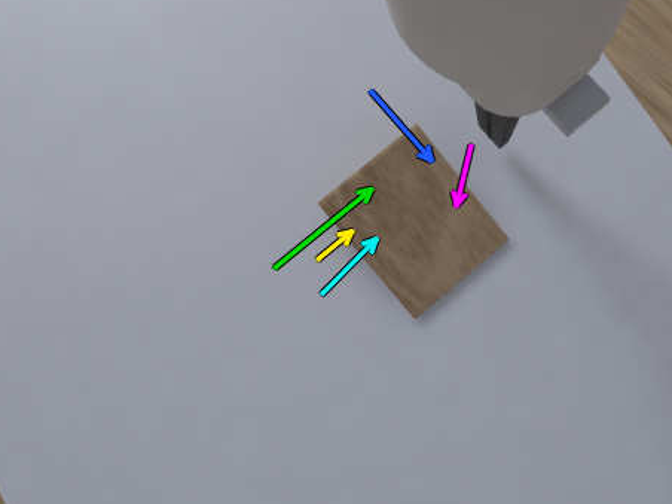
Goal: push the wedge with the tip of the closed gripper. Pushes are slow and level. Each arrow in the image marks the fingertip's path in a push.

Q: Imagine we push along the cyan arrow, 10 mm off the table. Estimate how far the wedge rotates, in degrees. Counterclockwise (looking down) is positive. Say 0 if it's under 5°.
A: 0
